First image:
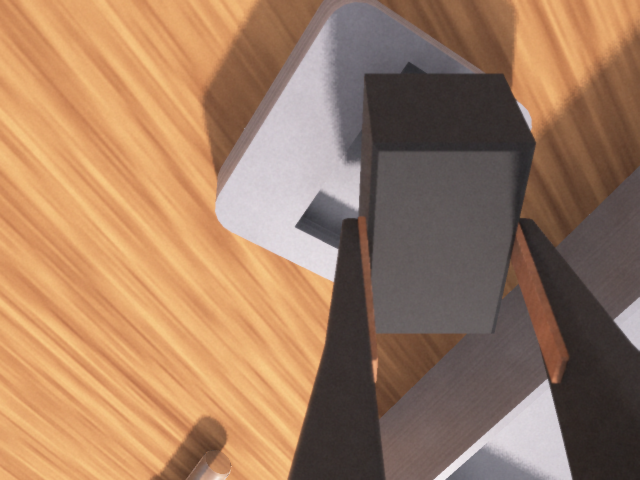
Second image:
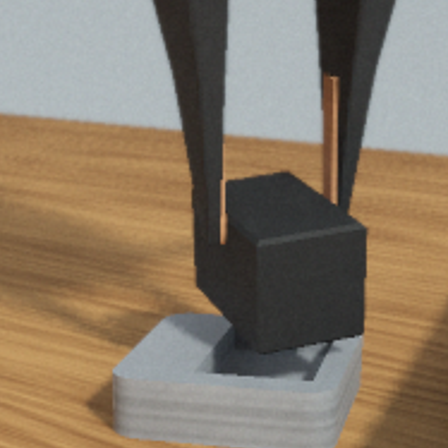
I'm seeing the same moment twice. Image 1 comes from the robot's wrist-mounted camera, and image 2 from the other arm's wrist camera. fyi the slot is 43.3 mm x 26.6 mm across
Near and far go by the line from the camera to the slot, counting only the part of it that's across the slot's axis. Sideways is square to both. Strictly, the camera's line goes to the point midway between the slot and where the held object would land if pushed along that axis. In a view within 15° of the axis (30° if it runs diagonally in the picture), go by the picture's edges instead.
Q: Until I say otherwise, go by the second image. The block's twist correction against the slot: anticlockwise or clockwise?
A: The twist correction is clockwise.
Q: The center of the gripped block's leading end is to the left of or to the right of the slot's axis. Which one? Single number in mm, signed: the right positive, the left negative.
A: 0.9
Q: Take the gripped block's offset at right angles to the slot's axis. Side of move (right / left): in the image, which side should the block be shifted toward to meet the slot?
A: Left
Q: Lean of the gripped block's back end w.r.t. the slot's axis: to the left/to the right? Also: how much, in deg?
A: 2° left
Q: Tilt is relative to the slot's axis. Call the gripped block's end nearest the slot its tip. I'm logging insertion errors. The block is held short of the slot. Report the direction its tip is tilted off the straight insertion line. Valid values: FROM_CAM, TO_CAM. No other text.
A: FROM_CAM
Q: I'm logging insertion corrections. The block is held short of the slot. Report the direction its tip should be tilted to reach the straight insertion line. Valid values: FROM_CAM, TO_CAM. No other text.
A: TO_CAM
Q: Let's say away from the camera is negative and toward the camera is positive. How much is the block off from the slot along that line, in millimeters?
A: -6.3 mm
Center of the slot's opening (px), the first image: [398, 177]
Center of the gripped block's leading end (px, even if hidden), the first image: [422, 168]
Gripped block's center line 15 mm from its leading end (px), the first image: [431, 211]
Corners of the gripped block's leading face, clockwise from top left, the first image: [369, 76], [495, 76], [467, 245], [361, 245]
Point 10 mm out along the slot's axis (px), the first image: [407, 198]
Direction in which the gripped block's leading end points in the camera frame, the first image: [0.00, -0.62, 0.79]
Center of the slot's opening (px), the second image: [270, 348]
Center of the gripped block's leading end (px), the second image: [275, 311]
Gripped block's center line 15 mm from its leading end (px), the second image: [275, 252]
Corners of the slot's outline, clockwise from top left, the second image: [235, 321], [340, 328], [312, 381], [193, 372]
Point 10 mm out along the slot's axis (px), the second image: [271, 307]
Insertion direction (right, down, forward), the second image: [0.01, 0.94, 0.34]
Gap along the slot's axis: 7.3 mm
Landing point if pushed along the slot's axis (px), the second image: [275, 341]
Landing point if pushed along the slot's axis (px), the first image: [415, 153]
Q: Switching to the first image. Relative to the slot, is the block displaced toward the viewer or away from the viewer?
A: Toward the viewer
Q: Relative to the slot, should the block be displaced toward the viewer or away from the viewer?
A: Away from the viewer
